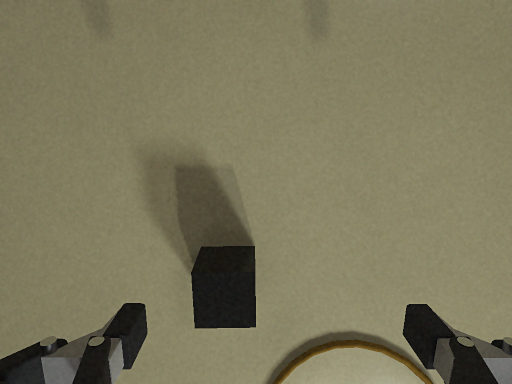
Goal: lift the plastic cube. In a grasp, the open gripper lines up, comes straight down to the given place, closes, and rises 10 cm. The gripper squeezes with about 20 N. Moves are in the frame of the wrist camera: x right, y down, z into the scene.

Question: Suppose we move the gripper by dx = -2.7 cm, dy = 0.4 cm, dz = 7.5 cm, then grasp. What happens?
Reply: It's held firmly, and lifts cleanly.
